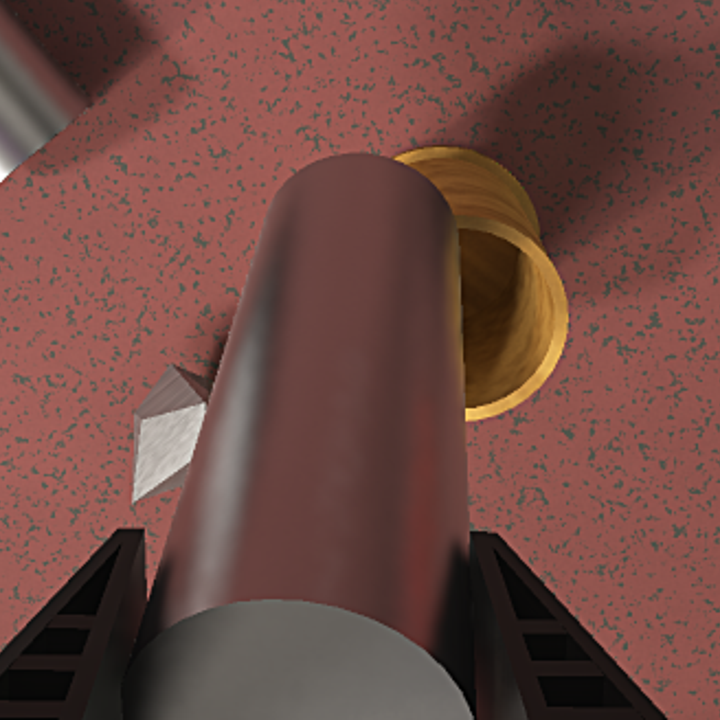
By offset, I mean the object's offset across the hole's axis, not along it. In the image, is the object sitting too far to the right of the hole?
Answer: No

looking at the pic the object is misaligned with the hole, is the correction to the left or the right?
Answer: to the right

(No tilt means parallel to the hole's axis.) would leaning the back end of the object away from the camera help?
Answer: no

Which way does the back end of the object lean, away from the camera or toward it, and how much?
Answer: Away from the camera, 10.3 degrees.

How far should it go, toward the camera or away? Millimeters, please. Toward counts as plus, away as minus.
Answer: -15.8 mm

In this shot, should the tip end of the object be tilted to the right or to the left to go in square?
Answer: It should be tilted to the left.
